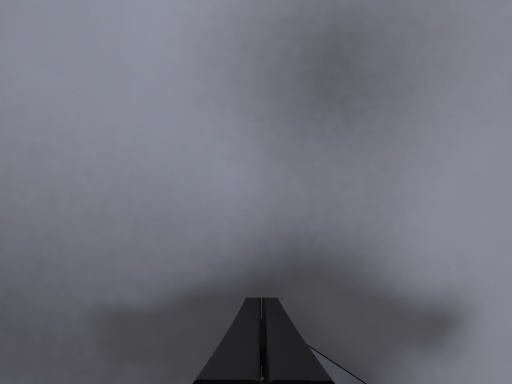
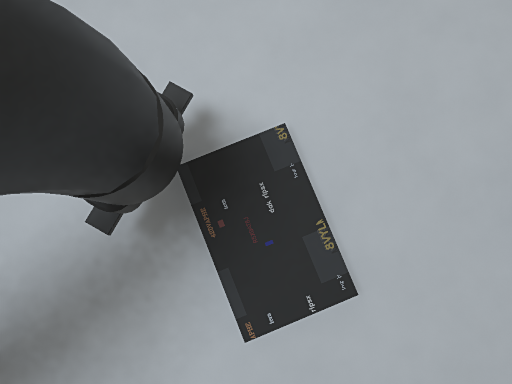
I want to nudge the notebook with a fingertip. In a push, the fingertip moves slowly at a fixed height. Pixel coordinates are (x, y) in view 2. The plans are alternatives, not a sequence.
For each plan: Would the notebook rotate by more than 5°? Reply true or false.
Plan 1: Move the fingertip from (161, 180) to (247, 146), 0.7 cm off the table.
true
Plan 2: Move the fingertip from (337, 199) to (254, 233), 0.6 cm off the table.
false
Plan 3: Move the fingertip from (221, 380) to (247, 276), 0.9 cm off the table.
true
